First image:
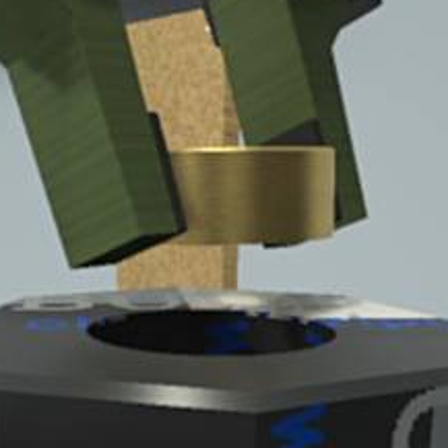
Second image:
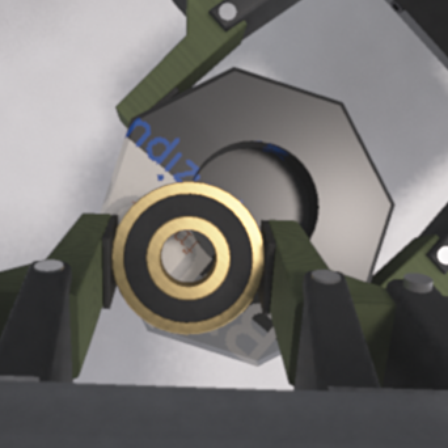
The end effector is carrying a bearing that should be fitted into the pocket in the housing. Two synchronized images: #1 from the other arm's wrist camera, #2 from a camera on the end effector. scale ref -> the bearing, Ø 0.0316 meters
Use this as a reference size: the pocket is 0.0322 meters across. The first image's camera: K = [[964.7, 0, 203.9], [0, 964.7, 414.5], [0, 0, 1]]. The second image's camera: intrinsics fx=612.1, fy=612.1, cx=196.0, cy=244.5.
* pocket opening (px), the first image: (211, 329)
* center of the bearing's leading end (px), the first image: (224, 236)
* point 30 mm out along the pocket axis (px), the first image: (215, 84)
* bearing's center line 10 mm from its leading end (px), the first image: (223, 166)
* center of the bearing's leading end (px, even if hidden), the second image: (188, 255)
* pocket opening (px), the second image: (253, 206)
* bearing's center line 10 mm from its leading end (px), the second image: (188, 257)
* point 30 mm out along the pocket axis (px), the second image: (269, 195)
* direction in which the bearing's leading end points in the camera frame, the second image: [-0.01, -0.03, 1.00]
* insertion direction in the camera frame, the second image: [-0.01, 0.01, 1.00]
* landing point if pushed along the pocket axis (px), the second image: (188, 255)
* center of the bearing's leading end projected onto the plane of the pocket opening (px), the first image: (222, 304)
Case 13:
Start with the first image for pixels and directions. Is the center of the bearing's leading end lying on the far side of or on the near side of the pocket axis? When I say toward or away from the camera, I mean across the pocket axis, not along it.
far side
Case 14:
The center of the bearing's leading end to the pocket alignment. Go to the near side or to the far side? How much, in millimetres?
near side, 20 mm
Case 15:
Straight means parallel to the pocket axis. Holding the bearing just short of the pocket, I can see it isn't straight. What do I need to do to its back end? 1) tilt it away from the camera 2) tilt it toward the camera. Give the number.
2
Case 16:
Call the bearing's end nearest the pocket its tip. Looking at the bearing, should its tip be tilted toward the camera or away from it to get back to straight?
away
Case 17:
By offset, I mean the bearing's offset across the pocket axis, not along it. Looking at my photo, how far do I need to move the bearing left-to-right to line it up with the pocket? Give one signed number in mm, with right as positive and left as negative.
-2 mm
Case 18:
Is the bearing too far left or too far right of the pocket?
right
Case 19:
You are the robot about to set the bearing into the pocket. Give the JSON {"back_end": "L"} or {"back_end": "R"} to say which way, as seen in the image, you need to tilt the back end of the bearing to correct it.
{"back_end": "R"}
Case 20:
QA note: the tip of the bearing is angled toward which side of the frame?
Right
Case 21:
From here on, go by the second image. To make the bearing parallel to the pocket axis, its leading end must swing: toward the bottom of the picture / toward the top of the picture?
down
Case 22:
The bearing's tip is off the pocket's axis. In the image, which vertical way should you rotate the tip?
Down
